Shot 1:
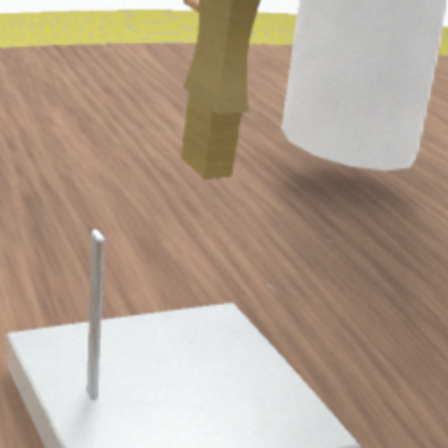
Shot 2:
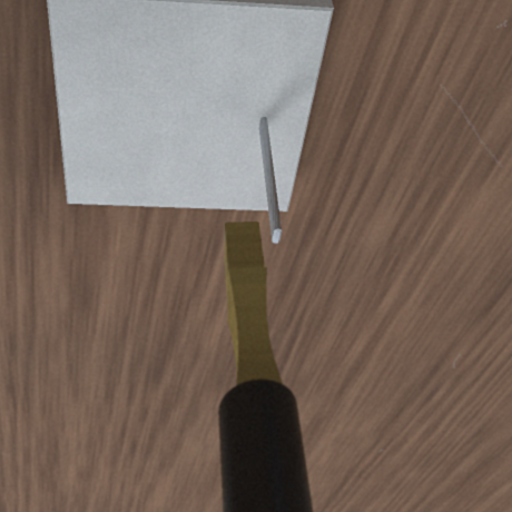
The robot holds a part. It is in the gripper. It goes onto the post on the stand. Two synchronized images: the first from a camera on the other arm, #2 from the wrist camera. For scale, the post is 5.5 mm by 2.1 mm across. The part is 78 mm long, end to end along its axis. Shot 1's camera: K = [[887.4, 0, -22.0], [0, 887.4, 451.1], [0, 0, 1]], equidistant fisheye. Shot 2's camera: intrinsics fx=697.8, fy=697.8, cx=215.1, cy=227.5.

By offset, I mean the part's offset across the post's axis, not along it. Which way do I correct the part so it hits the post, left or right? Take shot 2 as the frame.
right

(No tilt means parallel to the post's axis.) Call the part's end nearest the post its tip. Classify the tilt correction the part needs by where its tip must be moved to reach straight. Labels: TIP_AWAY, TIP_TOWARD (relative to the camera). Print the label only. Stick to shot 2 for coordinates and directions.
TIP_TOWARD

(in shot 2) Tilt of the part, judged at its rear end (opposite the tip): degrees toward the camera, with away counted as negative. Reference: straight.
7°

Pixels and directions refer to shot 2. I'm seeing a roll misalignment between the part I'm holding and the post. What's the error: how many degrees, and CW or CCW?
5° CCW

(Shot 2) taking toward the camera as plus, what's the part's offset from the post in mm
+29 mm
